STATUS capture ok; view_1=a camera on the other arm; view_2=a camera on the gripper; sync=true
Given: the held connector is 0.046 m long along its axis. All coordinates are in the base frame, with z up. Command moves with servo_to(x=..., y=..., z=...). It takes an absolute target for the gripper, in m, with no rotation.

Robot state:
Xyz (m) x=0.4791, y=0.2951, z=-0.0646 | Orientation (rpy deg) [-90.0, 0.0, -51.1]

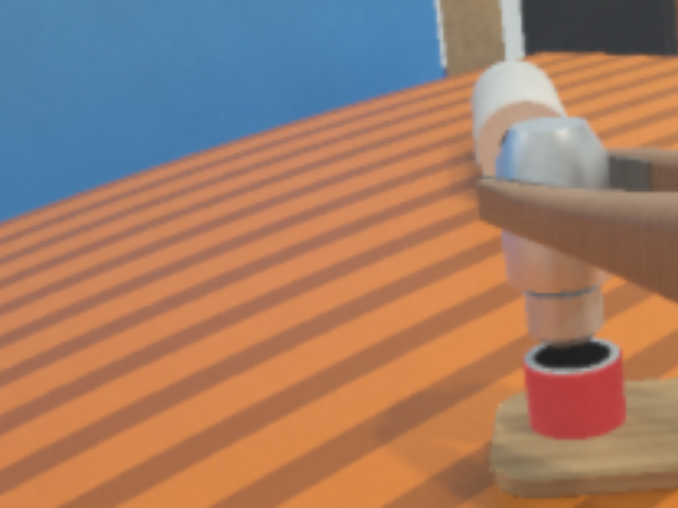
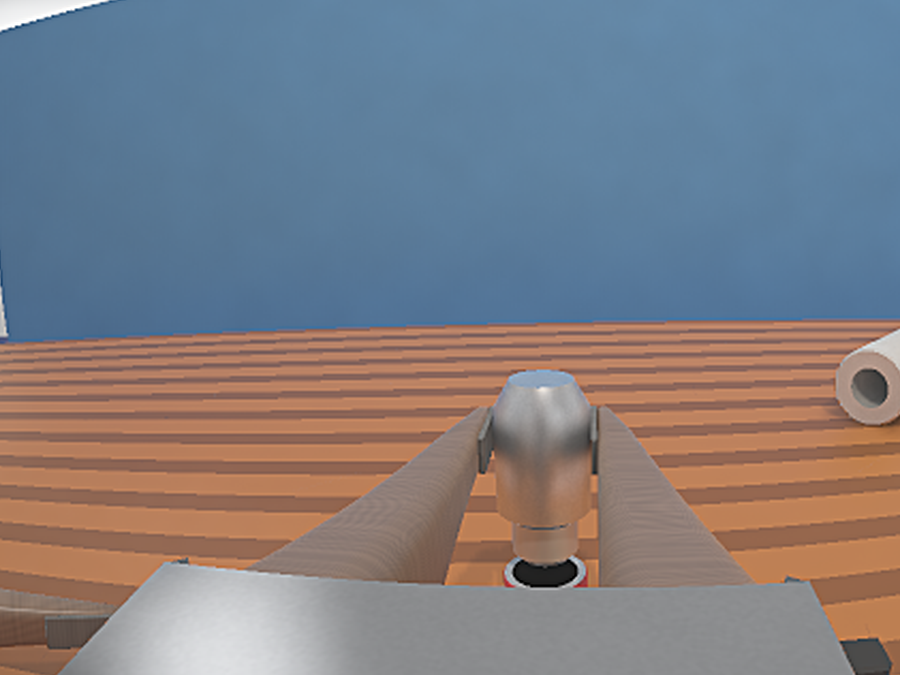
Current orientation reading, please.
[-90.0, 0.0, -51.1]

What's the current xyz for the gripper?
x=0.4791, y=0.2951, z=-0.0646
